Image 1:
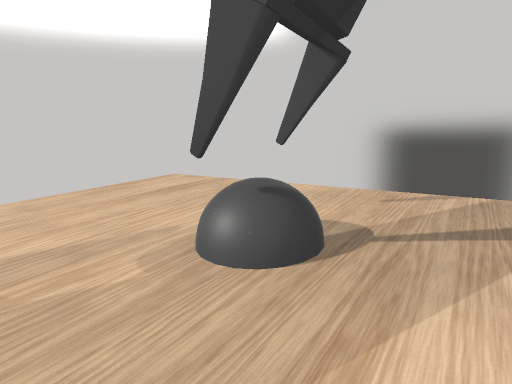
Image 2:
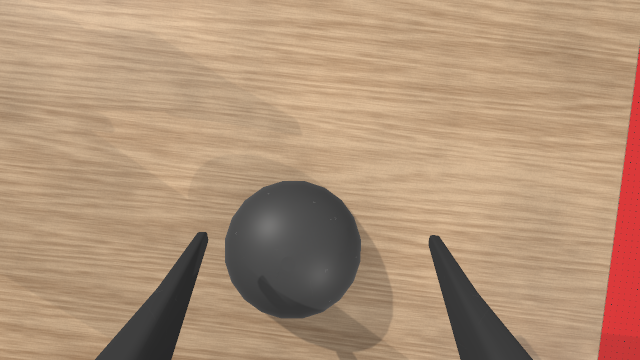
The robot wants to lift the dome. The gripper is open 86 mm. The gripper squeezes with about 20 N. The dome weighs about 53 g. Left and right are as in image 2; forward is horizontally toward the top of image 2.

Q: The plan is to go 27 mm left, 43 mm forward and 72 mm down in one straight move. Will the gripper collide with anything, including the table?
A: Yes.
